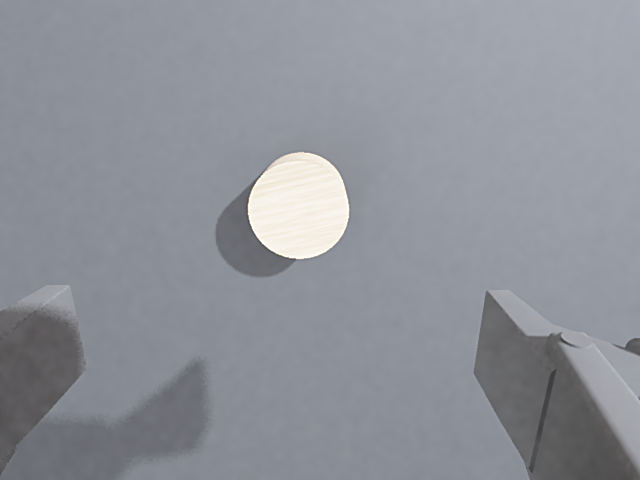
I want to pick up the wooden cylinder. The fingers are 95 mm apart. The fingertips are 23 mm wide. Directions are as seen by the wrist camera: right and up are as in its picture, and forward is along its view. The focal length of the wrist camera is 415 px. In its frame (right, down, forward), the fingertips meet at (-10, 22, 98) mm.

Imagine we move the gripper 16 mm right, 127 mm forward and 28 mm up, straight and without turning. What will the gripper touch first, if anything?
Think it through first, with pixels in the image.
Path of the gripper's tip: (278, 331) to (331, 227)
Height above the table: 146 mm to 17 mm
Nothing is in the way.
Answer: Nothing

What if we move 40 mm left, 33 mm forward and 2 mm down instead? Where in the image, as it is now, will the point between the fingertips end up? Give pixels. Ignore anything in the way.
(163, 314)

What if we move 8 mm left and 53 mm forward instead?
(272, 299)

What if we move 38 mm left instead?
(116, 331)

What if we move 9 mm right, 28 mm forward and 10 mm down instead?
(317, 345)

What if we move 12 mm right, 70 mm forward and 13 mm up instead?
(326, 262)

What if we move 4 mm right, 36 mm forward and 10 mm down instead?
(302, 337)

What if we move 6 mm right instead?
(302, 331)
